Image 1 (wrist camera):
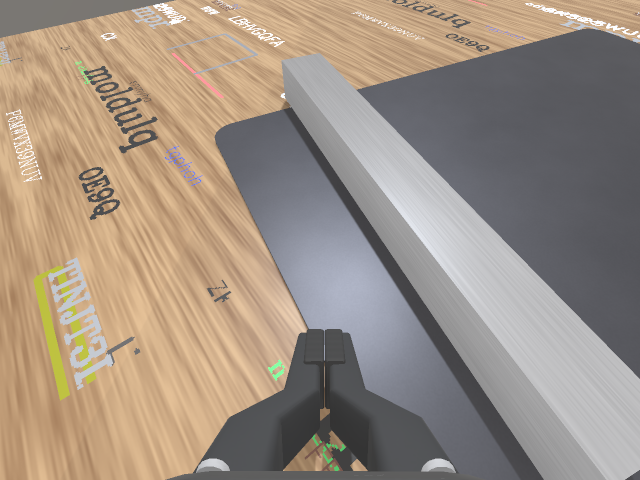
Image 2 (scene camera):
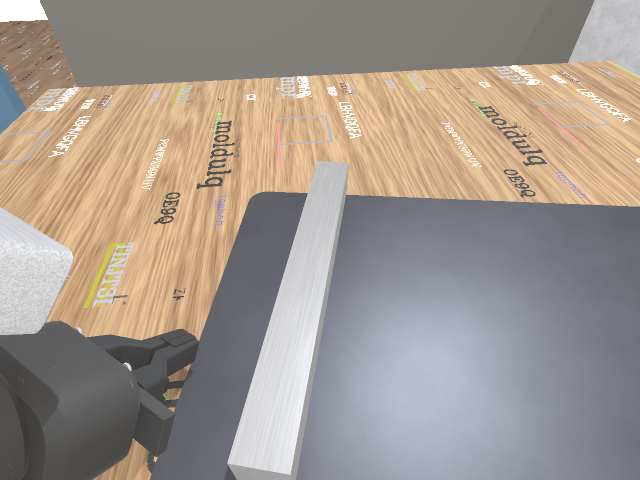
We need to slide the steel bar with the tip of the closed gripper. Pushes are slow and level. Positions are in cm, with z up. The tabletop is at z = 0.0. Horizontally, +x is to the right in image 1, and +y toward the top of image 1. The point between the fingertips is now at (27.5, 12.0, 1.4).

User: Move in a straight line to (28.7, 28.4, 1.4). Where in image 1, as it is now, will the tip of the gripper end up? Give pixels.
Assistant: (341, 98)

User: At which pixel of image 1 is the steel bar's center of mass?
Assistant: (388, 182)

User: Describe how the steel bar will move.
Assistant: It slides, and turns clockwise by about 10° (seen from above).

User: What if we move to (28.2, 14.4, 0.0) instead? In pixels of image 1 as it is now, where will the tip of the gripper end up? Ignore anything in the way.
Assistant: (340, 306)

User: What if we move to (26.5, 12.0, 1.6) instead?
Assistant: (294, 348)

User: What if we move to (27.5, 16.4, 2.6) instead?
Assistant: (323, 227)

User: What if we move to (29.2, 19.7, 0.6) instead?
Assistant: (357, 203)

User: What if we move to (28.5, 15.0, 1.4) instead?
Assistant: (350, 274)
